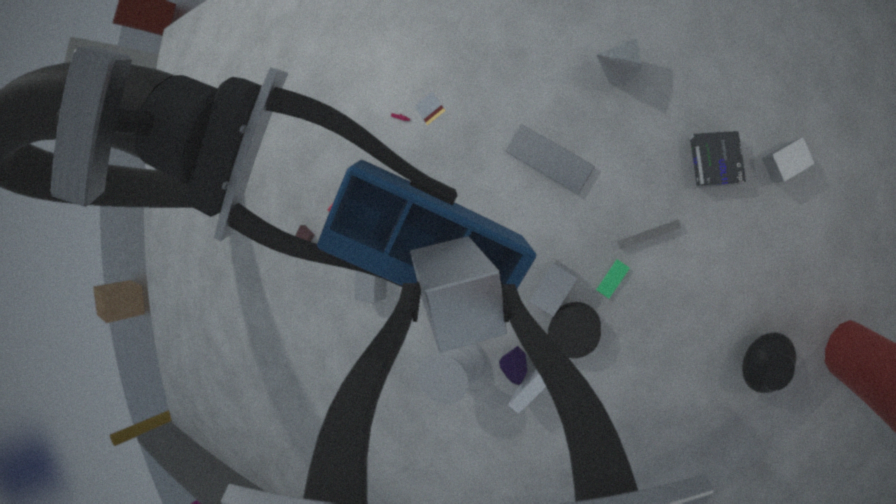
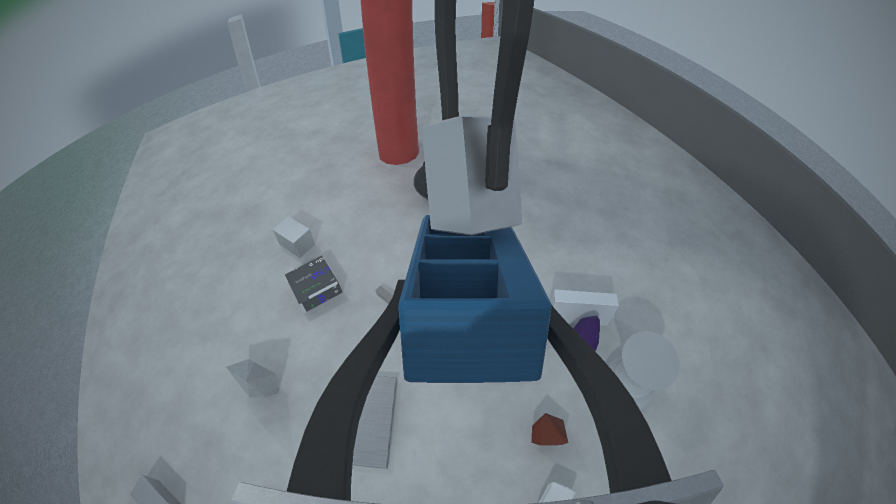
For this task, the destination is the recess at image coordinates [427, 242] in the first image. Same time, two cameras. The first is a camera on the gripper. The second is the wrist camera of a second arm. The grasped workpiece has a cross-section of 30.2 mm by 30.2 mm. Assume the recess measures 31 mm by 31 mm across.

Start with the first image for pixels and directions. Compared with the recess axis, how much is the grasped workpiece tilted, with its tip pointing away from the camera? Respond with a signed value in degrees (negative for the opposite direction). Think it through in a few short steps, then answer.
Tip at [444, 269]
30 mm back along its center line: [457, 294]
If it were straight, that would be at [447, 296]
The difference has a component of 0.6 px toward the camera
At about 2.0 px/mm, that's 0.6 / 2.0 = 0.3 mm
Its rear end leans asin(0.3 / 30) = 1° that way, so its tip points away from the camera
Answer: +1
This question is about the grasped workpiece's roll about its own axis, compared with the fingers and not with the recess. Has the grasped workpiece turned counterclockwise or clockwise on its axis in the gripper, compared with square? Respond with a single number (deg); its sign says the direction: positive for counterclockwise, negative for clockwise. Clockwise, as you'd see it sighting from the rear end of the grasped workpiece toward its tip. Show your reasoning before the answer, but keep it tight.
Across its tip, its midline runs from [417, 276] to [471, 263]
Square in the fingers, that would run from [417, 271] to [471, 268]
So it's rolled about 12° counterclockwise
Answer: +12
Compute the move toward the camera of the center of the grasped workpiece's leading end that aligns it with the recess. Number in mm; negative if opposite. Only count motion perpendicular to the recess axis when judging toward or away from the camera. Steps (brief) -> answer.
The first image: tip at [444, 269], recess at [427, 242]
The second image: tip at [476, 227], recess at [458, 246]
Let g be the gap along the axis, d the offset away from the first image's camera, and s the offset to the right in the first image
s ≈ 8.0 mm
In the first image it looks 14.5 mm out along the axis: 0.32 g + 0.95 d - 0.06 s = 14.5
In the second image it looks 8.9 mm out along the axis: 0.94 g + 0.17 d + 0.28 s = 8.9
Solving: g = 4.5 mm, d = 14.2 mm
Answer: +14.2
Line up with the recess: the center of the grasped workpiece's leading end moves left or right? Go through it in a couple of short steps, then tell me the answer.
Tip at [444, 269], recess at [427, 242]
Gap along the axis ≈ 4.6 mm
Pushed straight in, it lands at [444, 266]
Its miss has a component of 15.3 px right
Scale that way ≈ 1.92 px/mm
Offset = 15.3 / 1.92 = 8.0 mm
Answer: left
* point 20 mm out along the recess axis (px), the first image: [427, 255]
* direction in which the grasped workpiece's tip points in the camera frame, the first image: [-0.20, -0.32, 0.93]
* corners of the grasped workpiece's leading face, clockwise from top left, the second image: [433, 230], [479, 221], [520, 225], [472, 235]
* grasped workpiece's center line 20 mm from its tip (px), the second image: [472, 184]
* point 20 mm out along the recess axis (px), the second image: [458, 201]
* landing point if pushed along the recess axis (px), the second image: [476, 236]
